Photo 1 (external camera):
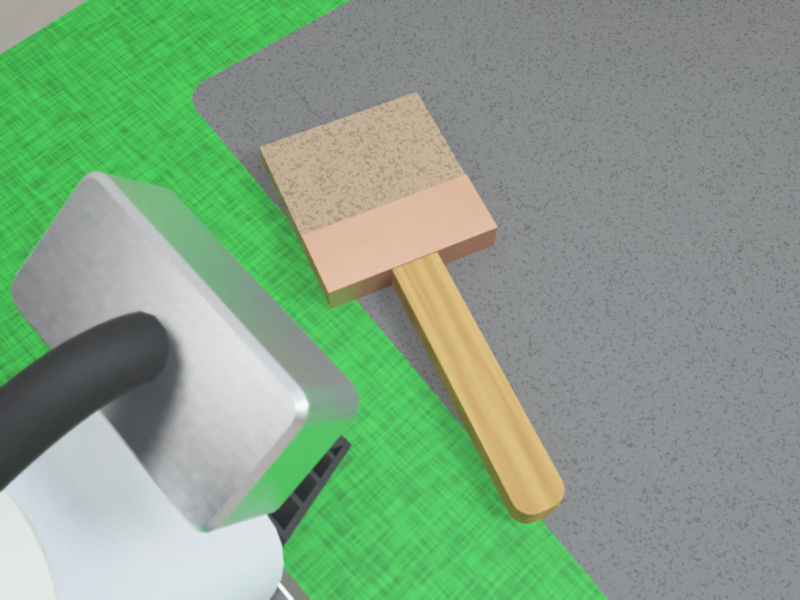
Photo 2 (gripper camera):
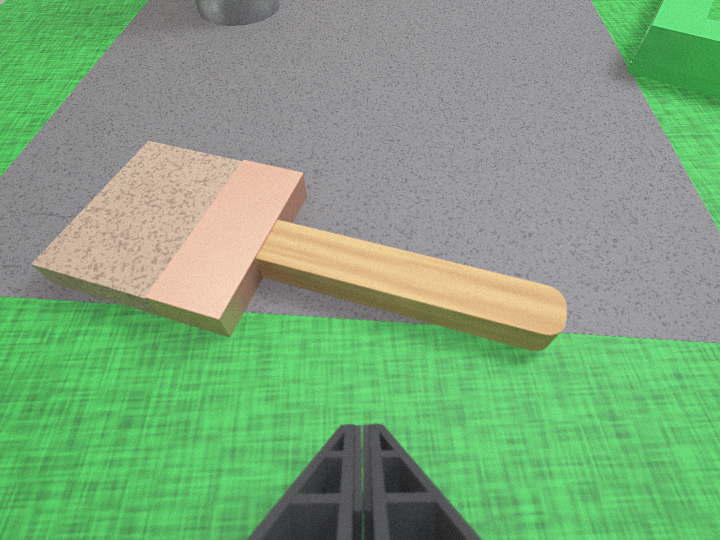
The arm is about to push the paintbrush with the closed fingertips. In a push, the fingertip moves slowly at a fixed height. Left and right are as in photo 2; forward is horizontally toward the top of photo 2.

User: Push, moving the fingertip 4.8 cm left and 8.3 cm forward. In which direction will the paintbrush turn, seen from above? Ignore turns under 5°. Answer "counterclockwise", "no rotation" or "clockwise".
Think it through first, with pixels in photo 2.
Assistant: The push goes from (362, 454) to (235, 217).
In photo 2, it goes mostly up.
The center of mass is at (250, 243).
The push's line passes through the center of mass.
Pushing up, through the center of mass, slides it with almost no turn.
Answer: no rotation
